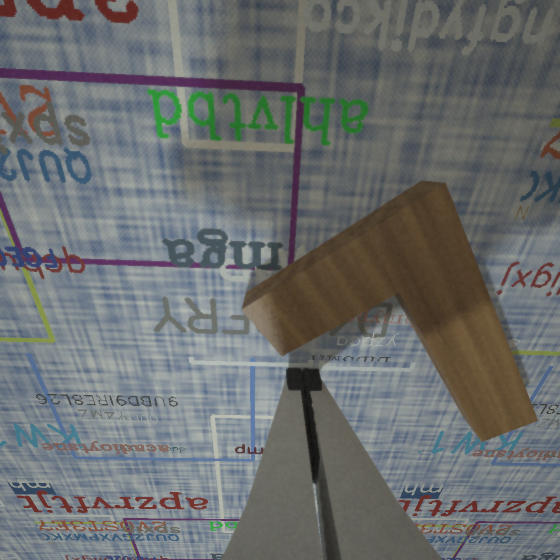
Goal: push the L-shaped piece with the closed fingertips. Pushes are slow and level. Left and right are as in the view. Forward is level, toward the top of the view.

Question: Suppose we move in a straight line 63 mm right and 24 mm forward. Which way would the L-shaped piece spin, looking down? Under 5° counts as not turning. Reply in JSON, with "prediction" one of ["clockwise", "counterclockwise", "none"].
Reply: {"prediction": "counterclockwise"}
